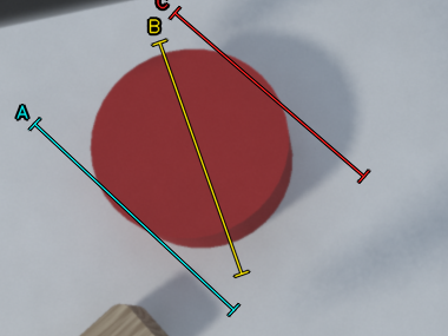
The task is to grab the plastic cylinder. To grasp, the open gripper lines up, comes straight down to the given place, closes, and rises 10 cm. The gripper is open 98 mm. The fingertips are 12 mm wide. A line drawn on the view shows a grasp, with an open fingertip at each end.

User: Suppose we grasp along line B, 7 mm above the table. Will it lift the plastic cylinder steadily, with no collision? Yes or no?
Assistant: Yes
